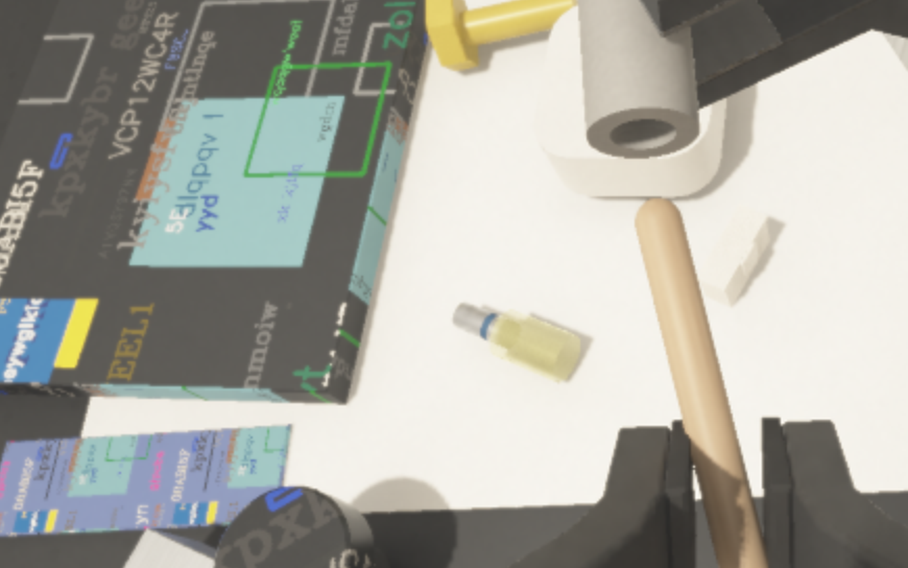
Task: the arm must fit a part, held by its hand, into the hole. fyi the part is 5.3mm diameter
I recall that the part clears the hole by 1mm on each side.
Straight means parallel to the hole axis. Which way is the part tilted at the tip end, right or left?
Left
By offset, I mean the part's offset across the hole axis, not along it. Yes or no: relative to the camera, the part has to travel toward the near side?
Yes
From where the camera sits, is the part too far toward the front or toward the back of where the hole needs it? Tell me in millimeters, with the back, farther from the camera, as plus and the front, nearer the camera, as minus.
+2 mm
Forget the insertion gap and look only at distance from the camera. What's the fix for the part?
Move it toward the camera.
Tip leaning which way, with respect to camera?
Toward the camera.
